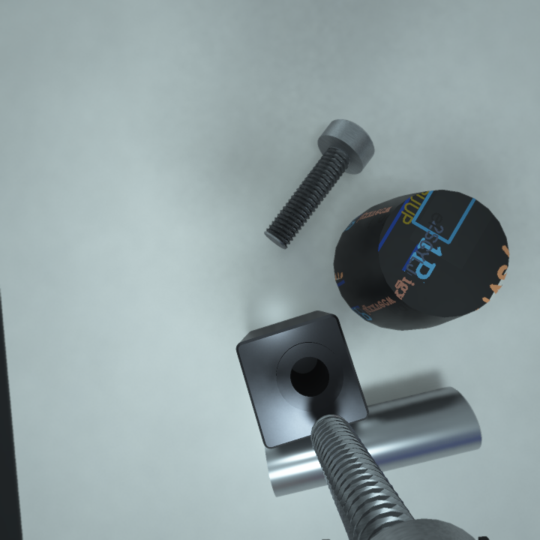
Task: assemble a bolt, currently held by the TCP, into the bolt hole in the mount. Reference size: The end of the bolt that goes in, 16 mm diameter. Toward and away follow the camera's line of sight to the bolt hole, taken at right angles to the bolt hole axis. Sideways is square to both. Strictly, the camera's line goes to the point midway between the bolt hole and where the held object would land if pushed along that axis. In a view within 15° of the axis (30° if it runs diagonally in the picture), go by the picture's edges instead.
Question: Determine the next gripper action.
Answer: Tilt the bolt's tail end 4° left and 7° towards the camera, pivoting on its leading end. Shift the bolt 19.2 mm towards the camera. Then guide it straight in.
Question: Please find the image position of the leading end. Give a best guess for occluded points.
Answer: (330, 434)
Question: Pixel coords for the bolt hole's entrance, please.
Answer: (309, 376)
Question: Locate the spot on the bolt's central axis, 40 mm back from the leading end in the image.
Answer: (374, 516)
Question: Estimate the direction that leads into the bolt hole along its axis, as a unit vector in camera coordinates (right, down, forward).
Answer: [0.03, 0.09, 1.00]
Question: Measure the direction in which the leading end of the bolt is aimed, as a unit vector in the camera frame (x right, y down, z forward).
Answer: [-0.08, 0.01, 1.00]
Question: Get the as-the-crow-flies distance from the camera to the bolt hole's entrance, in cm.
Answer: 14.1 cm
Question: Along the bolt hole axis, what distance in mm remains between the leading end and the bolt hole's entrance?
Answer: Hard to tell when looking along the axis: roughly 6 to 21 mm. A look from the side would settle it.
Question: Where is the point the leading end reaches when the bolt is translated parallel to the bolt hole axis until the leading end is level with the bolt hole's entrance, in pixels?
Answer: (326, 422)
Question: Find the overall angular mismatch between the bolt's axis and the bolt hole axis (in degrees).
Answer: 8°
